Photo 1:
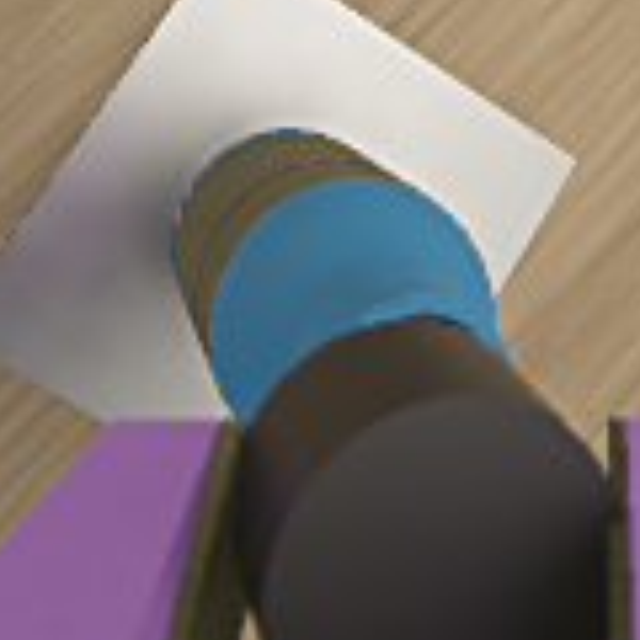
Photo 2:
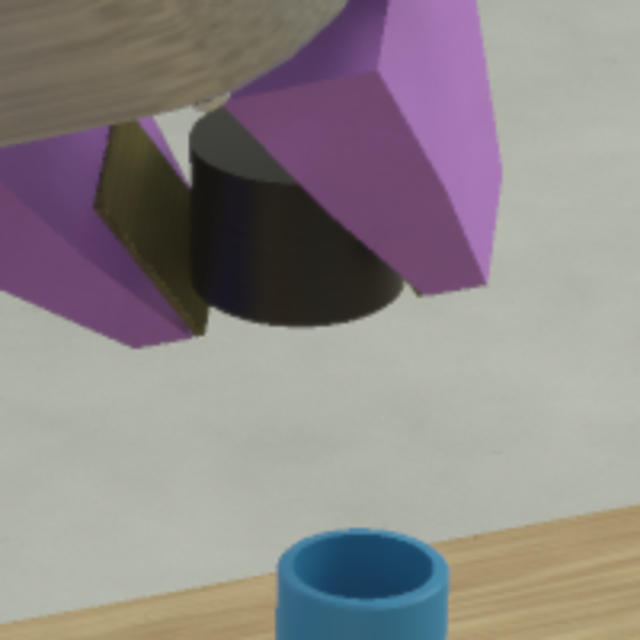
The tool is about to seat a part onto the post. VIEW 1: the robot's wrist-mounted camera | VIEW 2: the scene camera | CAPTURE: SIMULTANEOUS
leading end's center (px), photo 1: (390, 481)
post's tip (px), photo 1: (418, 399)
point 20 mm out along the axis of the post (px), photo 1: (471, 463)
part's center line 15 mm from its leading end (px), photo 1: (440, 567)
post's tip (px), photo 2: (363, 566)
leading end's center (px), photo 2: (298, 279)
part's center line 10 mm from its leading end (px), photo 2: (298, 201)
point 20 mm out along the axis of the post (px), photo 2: (367, 413)
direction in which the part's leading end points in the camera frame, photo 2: [-0.04, 0.87, 0.50]
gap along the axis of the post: 33.5 mm
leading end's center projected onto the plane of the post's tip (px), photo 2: (293, 537)
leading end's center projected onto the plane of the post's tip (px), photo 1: (316, 368)
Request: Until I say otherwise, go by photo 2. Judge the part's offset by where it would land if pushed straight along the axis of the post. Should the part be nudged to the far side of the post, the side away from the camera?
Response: No
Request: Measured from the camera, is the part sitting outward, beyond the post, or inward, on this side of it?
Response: Outward
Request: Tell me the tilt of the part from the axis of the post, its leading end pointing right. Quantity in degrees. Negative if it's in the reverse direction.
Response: +1
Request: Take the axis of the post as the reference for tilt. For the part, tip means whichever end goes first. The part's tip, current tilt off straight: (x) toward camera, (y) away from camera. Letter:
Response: y
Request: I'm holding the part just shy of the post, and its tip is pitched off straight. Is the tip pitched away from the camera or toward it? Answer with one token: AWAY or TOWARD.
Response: AWAY
